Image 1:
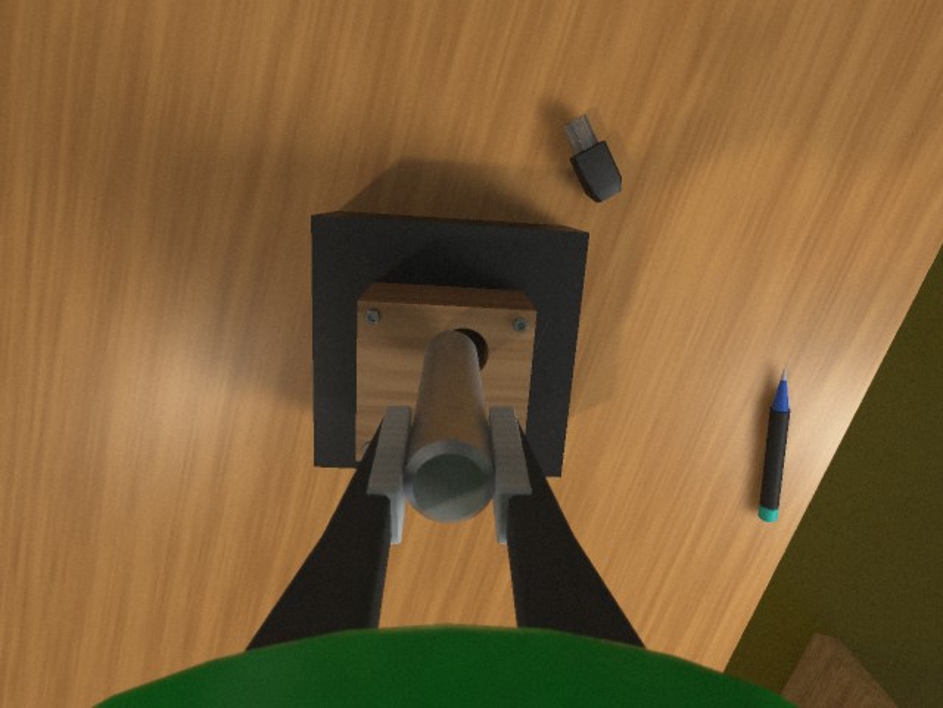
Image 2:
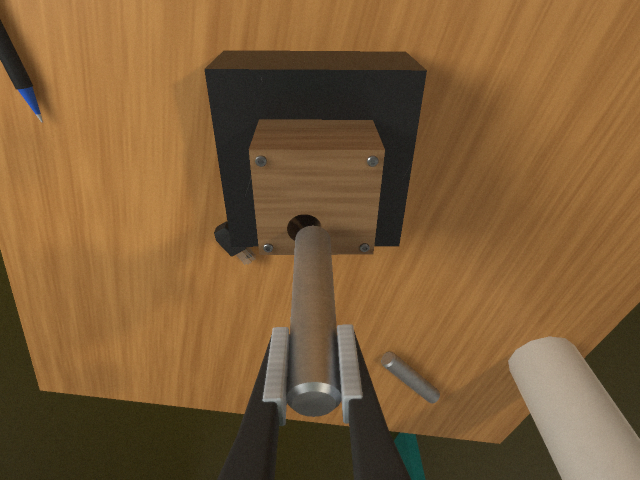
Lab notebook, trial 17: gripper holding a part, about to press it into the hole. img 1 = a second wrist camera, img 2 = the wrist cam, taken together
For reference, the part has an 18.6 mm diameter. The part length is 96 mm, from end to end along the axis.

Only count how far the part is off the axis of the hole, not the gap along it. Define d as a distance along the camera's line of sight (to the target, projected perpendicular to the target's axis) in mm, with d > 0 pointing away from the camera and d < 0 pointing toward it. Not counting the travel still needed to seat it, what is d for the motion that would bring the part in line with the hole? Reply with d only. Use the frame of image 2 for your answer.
-1
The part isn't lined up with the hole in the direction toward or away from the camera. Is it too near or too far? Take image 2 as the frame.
Too far
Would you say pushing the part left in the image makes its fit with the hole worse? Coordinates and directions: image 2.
No
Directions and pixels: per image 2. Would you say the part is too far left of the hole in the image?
No
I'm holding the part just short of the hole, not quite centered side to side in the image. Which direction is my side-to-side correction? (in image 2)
Leftward.
